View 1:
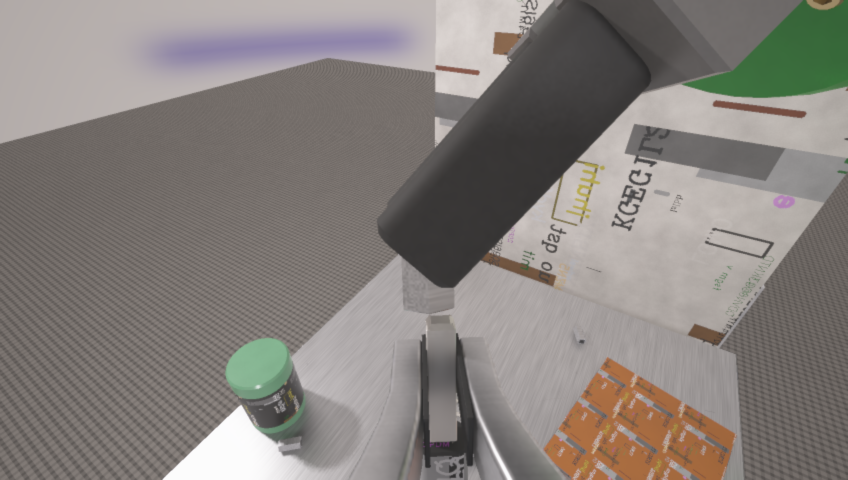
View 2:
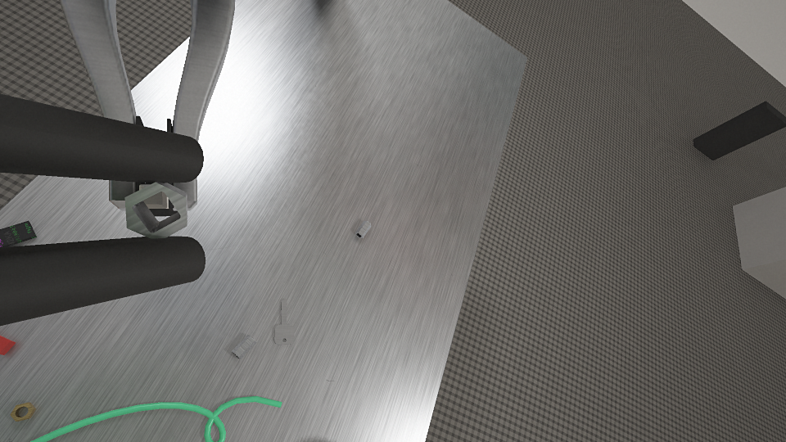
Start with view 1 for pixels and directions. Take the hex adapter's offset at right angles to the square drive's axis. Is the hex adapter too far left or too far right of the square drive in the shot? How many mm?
Left, 2.5 mm
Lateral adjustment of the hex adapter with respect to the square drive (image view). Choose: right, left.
Right
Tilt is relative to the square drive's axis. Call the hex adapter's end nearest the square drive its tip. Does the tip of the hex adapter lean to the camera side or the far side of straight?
It leans to the camera side, by 4.7°.
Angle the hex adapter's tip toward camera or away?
away
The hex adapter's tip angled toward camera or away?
toward
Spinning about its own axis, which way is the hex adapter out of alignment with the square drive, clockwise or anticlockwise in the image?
It's out anticlockwise.
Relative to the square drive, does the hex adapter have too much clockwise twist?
No.
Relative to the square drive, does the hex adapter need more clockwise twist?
Yes.
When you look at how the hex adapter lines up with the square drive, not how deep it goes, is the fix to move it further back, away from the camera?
No
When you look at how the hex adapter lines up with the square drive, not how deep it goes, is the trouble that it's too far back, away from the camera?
Yes
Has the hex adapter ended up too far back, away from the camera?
Yes
